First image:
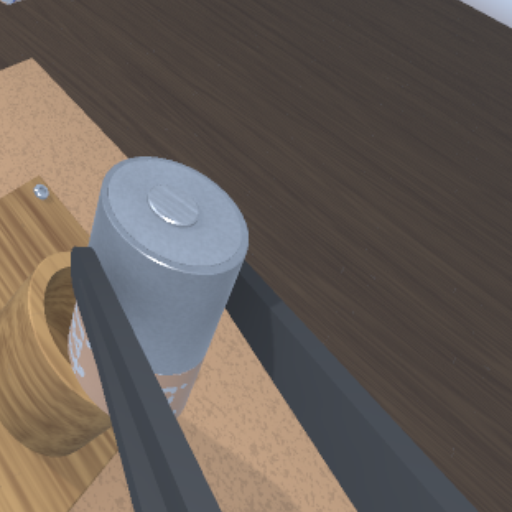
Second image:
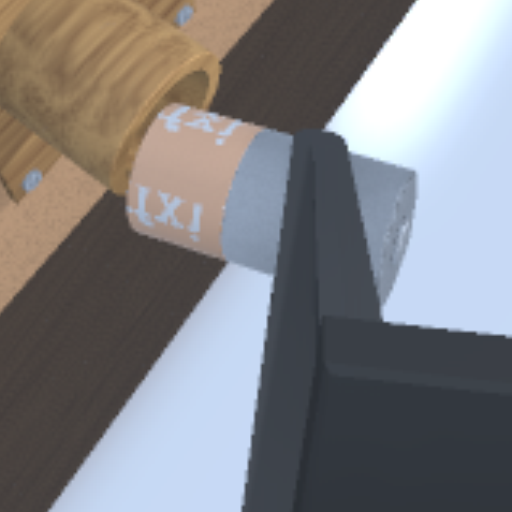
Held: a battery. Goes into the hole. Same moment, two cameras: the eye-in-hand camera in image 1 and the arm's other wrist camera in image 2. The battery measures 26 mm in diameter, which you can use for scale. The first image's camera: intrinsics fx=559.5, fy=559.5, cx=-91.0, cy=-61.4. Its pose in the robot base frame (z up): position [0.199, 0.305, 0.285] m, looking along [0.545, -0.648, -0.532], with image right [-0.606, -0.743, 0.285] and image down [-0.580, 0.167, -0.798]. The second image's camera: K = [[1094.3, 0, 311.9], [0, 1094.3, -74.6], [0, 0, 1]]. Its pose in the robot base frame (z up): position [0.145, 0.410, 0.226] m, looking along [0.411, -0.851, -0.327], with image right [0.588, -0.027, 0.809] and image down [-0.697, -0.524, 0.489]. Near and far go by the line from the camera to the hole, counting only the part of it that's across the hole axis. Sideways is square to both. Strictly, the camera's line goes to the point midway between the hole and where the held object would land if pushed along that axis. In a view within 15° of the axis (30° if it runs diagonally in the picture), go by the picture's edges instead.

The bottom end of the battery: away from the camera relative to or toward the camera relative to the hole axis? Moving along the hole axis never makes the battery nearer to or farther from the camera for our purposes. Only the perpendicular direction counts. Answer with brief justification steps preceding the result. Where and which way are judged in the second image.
The second image: leading end at (157, 166), hole at (168, 124)
The first image: leading end at (126, 360), hole at (94, 322)
Let g be the gap along the axis, d the offset away from the second image's camera, and s the offset downward in the second image
s ≈ 7.9 mm
In the second image it looks 3.1 mm out along the axis: 0.94 g + 0.34 d - 0.01 s = 3.1
In the first image it looks 0.5 mm out along the axis: 0.62 g + 0.76 d + 0.21 s = 0.5
Solving: g = 5.6 mm, d = -6.1 mm
So: Toward

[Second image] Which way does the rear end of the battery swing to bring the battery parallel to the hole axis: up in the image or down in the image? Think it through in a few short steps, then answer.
Leading end at (157, 166)
50 mm back along its center line: (398, 239)
If it were straight, that would be at (365, 319)
The difference has a component of 84.2 px up in the image
At about 5.56 px/mm, that's 84.2 / 5.56 = 15.1 mm
Its rear end leans asin(15.1 / 50) = 18° that way, so its leading end points down in the image
So: Down

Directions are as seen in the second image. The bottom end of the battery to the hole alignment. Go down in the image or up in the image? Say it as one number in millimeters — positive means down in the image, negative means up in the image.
-7.9
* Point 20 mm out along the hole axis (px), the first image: (134, 284)
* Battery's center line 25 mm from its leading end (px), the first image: (147, 291)
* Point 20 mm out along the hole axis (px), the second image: (244, 179)
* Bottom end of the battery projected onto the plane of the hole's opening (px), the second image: (136, 151)
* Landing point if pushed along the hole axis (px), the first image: (114, 370)

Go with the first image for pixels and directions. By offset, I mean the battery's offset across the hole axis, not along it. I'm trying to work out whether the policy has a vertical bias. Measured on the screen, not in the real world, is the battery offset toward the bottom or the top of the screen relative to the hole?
Bottom

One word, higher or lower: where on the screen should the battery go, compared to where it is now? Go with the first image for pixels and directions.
higher

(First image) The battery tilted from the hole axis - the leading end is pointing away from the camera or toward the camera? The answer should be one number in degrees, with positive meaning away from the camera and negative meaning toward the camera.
9

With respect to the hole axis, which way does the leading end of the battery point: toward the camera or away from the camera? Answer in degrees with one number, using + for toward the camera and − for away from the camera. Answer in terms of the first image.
-9
